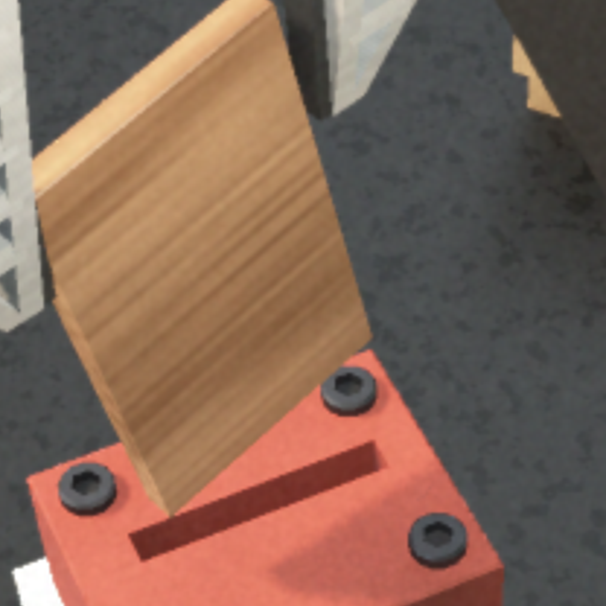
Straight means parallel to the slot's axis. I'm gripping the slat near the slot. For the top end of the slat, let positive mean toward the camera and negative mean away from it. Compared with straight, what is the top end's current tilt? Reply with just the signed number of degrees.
3
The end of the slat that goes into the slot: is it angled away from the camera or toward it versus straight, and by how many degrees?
Away from the camera, 3°
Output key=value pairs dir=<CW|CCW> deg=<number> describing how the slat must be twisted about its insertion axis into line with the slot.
dir=CW deg=18
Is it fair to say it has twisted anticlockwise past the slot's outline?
Yes
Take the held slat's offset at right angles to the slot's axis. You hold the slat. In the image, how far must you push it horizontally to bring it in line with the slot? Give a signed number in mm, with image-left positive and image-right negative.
+1.2 mm
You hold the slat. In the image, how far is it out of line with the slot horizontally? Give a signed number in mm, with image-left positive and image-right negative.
-1.2 mm
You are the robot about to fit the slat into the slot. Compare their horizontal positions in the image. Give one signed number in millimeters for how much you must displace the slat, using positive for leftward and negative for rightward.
+1.2 mm
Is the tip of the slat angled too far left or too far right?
Too far right
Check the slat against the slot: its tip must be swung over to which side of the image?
Left
